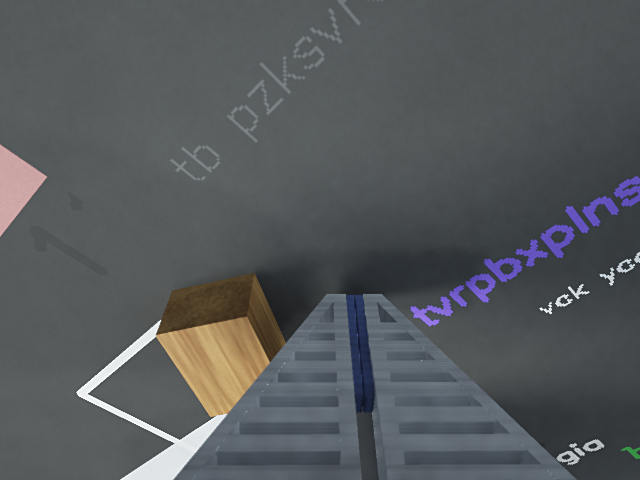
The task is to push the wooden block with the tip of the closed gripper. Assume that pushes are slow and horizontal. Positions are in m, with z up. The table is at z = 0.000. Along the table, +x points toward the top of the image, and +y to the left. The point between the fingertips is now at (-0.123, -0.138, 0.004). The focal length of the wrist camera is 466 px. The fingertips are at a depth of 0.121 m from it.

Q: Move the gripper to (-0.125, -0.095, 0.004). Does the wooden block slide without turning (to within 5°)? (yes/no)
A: no

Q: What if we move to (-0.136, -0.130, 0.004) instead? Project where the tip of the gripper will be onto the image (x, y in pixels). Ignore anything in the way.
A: (320, 336)
